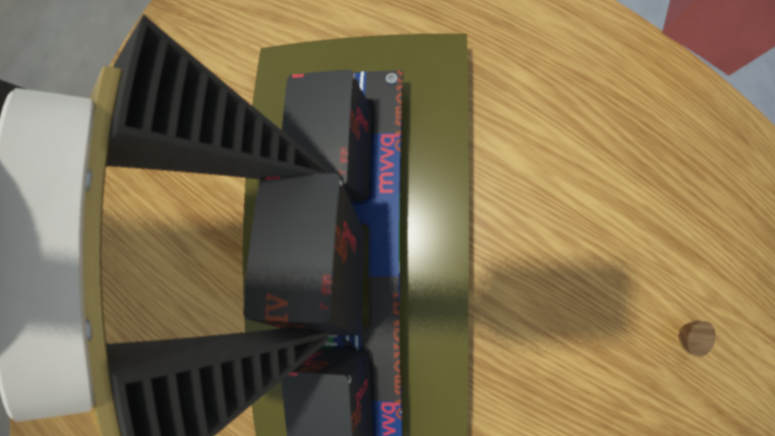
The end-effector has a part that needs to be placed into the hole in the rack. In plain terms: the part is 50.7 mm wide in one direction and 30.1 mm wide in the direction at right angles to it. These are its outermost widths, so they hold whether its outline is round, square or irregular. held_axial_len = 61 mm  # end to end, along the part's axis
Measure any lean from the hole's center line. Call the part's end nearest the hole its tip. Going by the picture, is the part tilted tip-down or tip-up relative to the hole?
tip-down
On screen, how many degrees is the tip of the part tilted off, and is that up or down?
14°, down
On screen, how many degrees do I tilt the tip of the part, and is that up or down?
14°, up
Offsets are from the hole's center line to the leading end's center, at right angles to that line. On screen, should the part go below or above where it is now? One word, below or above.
above
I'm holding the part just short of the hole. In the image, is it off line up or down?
down
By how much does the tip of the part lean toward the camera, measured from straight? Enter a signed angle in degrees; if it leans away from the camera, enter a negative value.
-6°
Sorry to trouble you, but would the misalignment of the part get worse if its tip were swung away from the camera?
Yes
